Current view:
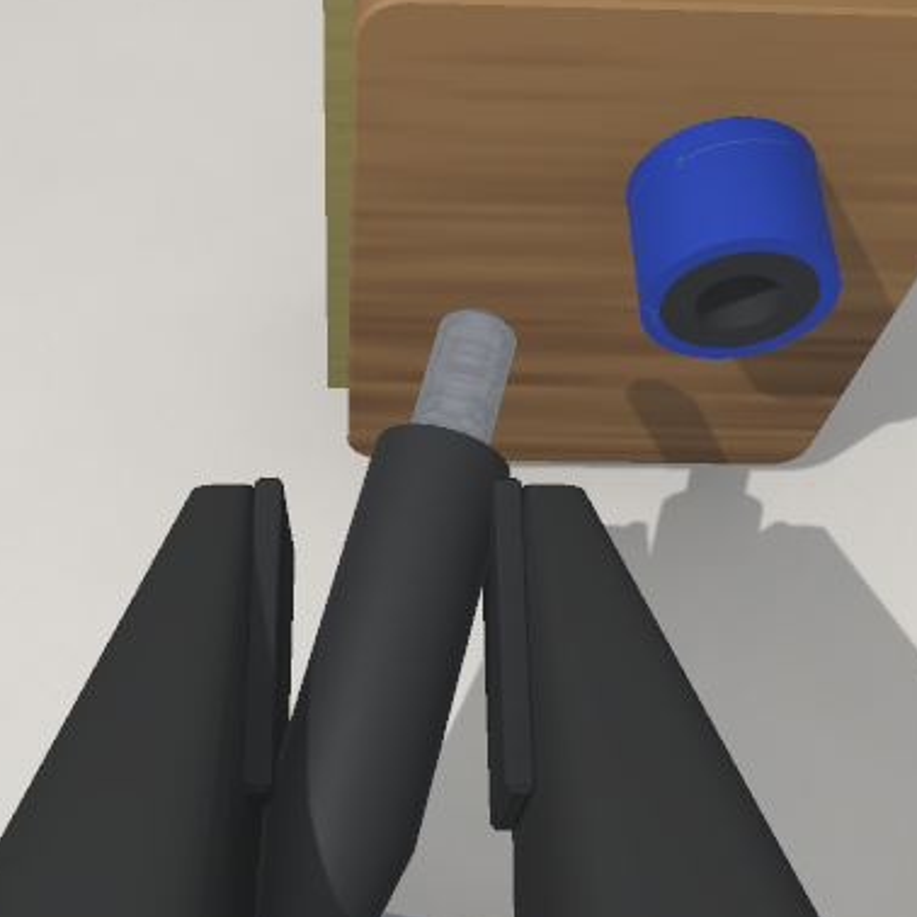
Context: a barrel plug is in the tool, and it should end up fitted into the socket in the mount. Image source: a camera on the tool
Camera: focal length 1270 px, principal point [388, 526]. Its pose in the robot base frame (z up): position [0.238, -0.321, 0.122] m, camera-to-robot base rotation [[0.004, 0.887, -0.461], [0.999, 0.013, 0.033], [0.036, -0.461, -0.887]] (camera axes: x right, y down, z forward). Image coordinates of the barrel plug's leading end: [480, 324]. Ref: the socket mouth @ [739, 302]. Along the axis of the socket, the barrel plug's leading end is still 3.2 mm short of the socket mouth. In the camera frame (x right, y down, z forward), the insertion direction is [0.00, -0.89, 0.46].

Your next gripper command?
Swing the barrel plug's tail end 16 degrees to the right, pivoting on its leading end. Move the barrel plug 18 mm to the right and 6 mm further from the camera. Then guide it straight in.
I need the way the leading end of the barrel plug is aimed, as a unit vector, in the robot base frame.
[-0.96, 0.26, 0.07]
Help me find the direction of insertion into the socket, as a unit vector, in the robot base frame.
[-1.00, 0.00, 0.00]
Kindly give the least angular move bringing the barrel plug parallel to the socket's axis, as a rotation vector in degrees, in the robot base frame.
[0, -4, 15]
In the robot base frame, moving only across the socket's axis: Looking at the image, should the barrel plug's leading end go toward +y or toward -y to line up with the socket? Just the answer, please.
+y
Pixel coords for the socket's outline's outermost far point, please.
[738, 327]
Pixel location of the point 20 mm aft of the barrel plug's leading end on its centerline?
[408, 581]
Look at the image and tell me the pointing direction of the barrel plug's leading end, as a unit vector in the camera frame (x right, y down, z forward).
[0.26, -0.88, 0.39]
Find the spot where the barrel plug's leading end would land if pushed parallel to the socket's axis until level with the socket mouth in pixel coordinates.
[479, 287]
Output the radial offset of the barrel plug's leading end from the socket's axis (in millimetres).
19
